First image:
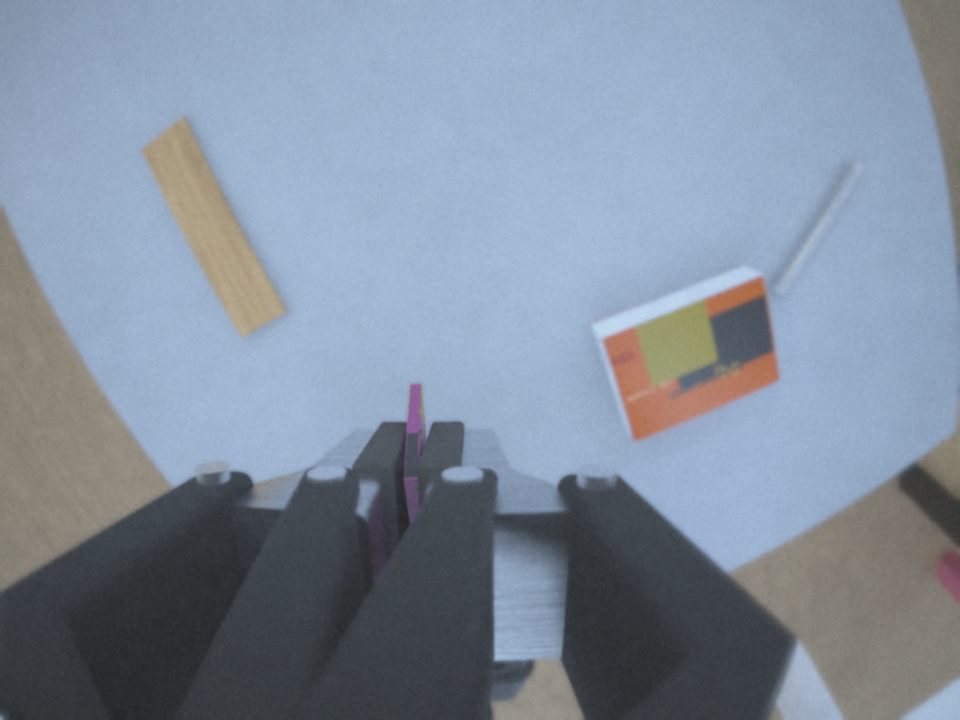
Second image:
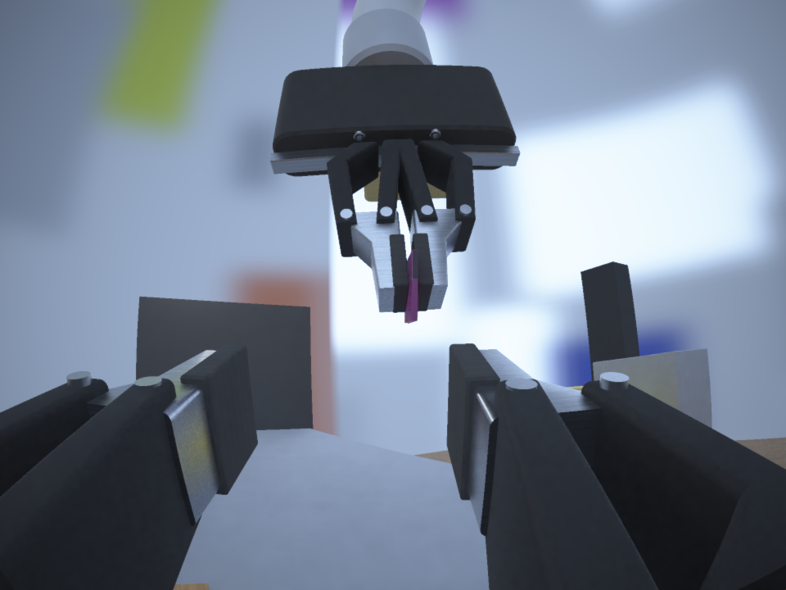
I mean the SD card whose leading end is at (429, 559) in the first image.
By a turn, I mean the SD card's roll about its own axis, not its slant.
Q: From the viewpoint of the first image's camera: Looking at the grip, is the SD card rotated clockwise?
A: No

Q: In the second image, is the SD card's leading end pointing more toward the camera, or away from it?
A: Toward
